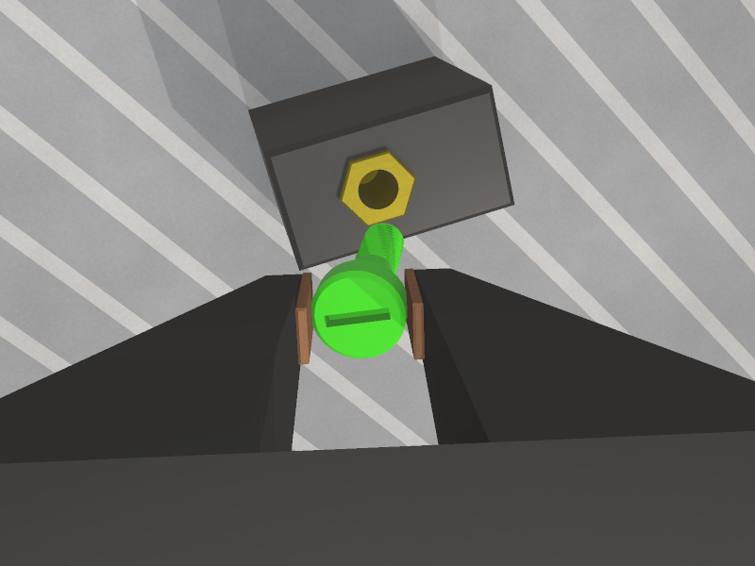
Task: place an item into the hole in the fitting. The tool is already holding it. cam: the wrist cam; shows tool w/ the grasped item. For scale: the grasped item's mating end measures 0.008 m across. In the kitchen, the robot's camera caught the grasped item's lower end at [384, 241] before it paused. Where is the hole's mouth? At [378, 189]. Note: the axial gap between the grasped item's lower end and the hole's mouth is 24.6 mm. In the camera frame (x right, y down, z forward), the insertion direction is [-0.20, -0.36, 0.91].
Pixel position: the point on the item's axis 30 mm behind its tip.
[362, 302]

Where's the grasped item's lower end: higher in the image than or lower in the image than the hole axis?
Lower

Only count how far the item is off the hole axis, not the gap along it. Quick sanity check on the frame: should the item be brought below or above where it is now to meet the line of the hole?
Above

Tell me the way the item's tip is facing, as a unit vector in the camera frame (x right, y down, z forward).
[0.12, -0.37, 0.92]

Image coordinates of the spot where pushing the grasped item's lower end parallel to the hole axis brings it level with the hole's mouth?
[361, 205]

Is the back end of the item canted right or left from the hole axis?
Left
